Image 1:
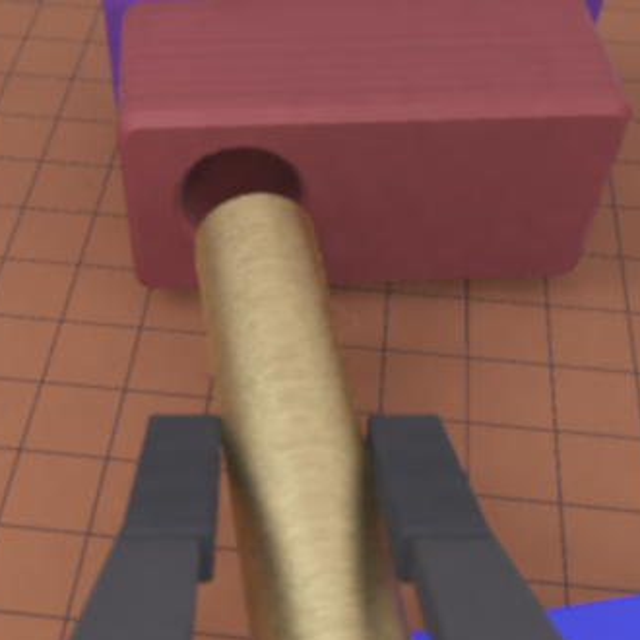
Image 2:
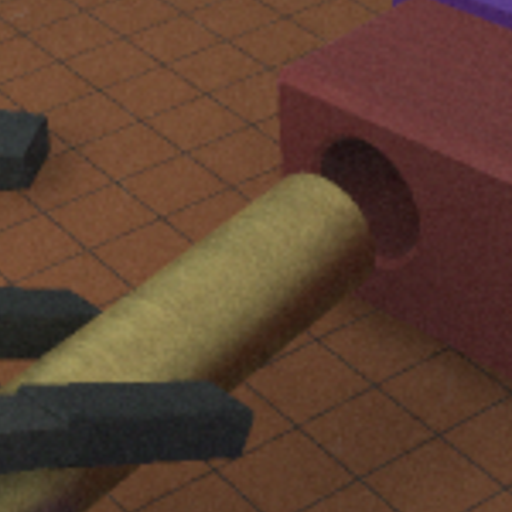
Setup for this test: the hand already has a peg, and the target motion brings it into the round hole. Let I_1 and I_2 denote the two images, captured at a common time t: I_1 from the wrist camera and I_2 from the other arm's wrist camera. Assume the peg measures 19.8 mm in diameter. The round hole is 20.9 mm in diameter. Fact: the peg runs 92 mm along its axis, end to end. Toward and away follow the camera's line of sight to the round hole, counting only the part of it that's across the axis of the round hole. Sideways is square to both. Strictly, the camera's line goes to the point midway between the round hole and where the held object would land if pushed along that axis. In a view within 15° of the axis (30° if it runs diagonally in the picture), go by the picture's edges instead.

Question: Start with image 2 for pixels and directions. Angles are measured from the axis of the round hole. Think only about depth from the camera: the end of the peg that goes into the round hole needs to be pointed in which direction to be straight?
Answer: Toward the camera

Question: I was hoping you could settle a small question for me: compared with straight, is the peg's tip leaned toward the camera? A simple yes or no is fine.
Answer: No

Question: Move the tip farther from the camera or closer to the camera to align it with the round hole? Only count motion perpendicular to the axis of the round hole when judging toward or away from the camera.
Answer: Farther

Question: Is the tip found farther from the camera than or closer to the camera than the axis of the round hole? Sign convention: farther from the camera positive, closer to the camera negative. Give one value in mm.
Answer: -2.1

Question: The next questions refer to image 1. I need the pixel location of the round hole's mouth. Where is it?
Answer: (241, 203)

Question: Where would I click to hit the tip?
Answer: (254, 242)

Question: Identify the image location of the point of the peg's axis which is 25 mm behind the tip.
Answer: (276, 358)

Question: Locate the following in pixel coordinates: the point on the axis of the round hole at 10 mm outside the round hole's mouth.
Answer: (243, 243)

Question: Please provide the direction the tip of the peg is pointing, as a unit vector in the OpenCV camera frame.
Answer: [-0.13, -0.82, 0.56]

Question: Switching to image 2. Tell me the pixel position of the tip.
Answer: (323, 230)

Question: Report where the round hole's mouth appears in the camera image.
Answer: (364, 201)

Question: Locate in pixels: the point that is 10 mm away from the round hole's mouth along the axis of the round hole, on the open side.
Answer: (320, 229)

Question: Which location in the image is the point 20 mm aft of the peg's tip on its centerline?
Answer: (238, 297)

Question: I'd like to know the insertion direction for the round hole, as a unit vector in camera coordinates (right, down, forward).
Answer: [0.69, -0.37, 0.62]

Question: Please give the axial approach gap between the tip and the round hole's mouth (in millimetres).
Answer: 11.1

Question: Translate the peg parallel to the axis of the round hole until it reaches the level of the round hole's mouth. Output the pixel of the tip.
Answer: (372, 199)

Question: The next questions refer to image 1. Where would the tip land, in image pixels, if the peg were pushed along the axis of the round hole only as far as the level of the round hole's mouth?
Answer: (251, 197)
